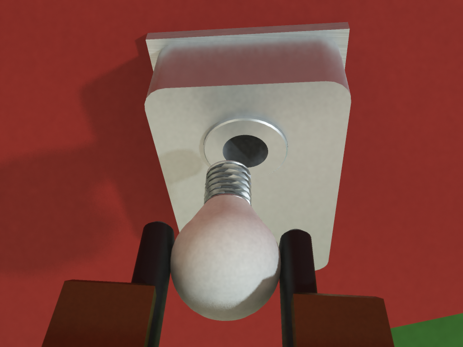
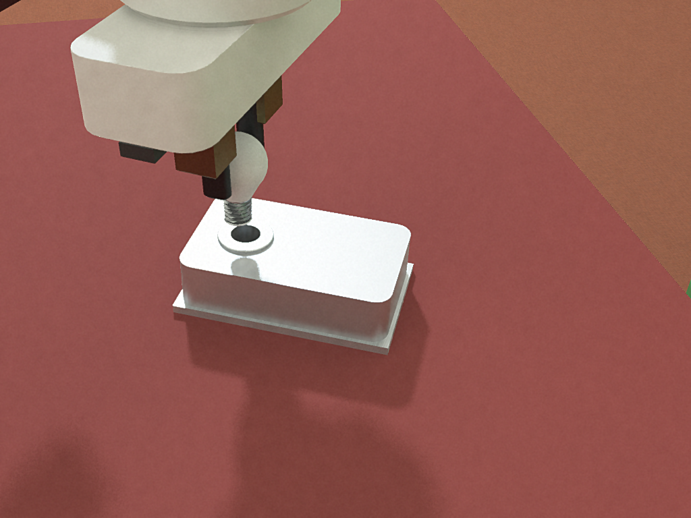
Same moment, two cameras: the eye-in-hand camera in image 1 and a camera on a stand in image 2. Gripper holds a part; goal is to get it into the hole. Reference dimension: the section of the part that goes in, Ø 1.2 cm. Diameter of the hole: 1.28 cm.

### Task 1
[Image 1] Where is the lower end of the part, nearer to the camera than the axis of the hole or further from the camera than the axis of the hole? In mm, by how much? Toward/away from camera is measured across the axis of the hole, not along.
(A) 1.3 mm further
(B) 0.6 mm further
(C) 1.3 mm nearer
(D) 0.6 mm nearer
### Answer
C

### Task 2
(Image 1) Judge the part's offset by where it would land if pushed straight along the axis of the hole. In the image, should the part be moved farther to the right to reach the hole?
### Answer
Yes

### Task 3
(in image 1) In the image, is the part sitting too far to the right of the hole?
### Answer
No

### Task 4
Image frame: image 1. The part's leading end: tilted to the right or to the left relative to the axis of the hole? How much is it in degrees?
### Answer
1.2° left

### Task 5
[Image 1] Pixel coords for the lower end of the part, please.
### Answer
(228, 174)

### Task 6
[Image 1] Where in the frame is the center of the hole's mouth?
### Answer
(245, 151)

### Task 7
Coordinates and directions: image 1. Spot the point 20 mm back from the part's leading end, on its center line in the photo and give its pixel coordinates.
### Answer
(226, 238)

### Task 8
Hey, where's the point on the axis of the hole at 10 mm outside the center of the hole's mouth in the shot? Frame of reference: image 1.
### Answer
(244, 178)

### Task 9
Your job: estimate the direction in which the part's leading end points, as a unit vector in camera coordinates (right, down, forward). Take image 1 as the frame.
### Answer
[0.02, -0.73, 0.68]

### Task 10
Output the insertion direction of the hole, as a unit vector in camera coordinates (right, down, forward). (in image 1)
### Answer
[0.04, -0.73, 0.68]

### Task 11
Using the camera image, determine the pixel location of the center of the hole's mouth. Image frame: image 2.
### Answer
(245, 233)

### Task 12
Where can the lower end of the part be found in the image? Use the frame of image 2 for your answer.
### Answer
(237, 218)

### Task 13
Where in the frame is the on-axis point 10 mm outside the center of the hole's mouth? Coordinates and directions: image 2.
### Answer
(245, 214)

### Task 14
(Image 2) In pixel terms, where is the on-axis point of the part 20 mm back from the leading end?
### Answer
(237, 177)

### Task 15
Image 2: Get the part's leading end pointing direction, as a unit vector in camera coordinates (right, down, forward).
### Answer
[-0.05, 0.80, 0.60]

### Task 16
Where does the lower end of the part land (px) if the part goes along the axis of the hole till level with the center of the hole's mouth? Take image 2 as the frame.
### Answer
(238, 238)

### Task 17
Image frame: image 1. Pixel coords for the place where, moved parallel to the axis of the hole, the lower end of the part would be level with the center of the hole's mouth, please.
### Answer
(230, 147)

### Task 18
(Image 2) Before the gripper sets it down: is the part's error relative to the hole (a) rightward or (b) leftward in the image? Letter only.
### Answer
b
